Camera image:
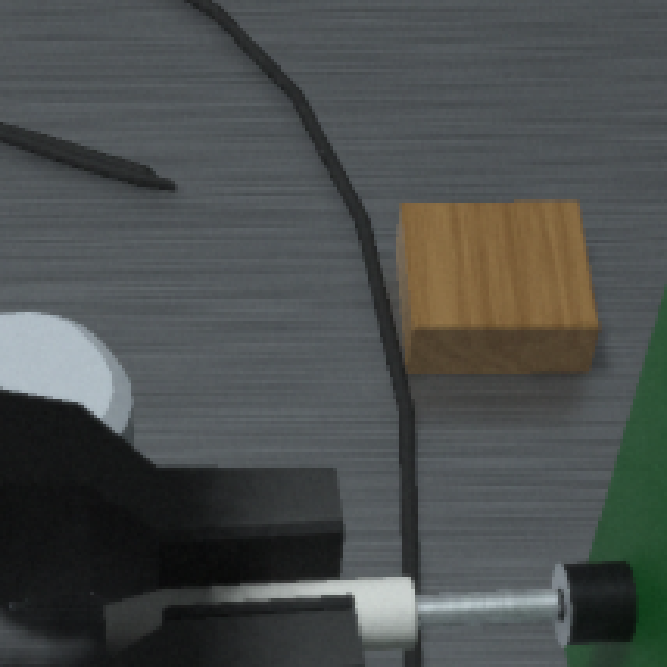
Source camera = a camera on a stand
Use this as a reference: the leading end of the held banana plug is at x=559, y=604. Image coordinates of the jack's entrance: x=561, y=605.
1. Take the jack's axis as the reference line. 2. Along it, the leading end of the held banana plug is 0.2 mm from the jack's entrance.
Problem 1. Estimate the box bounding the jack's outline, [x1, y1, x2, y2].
[557, 587, 565, 622]
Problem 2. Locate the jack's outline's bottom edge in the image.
x=562, y=622
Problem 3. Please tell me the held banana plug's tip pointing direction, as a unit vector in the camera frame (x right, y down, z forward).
[1.00, -0.05, 0.03]
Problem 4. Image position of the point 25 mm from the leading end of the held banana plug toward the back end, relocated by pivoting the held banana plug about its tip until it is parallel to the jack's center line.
x=352, y=617
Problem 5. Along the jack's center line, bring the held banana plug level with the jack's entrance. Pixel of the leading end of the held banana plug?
x=561, y=604
